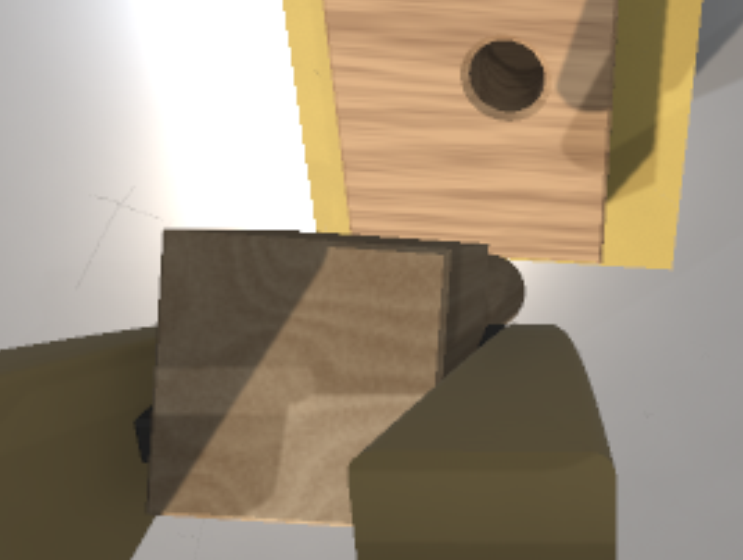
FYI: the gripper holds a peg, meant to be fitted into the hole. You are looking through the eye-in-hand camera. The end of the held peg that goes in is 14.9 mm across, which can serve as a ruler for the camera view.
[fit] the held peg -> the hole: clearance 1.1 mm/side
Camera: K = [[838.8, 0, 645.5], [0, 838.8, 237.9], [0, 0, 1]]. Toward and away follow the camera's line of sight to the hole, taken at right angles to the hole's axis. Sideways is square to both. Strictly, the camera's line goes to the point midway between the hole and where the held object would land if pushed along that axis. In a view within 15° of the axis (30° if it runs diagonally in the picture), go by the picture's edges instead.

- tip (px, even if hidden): [489, 290]
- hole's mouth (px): [506, 79]
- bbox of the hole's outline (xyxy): [468, 42, 543, 114]
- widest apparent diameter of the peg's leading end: 55 px
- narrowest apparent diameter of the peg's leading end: 54 px
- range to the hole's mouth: 19.4 cm
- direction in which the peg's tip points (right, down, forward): [-0.02, -0.02, 1.00]
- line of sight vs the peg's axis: 10.4 degrees
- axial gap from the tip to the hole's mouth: 41.4 mm
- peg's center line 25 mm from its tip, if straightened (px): [467, 373]
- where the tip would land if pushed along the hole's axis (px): [514, 192]
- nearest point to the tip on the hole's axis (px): [475, 160]
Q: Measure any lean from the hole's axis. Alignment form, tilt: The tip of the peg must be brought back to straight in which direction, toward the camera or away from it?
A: The tip must be brought back 28.9° toward the camera.
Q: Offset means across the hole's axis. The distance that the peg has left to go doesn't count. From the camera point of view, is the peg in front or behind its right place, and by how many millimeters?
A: Behind, 27.1 mm
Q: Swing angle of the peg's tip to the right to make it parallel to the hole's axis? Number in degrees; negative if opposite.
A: -9.3
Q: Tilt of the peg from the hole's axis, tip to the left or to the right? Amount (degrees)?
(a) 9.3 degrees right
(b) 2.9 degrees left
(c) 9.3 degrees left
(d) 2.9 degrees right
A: a
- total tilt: 30.3 degrees
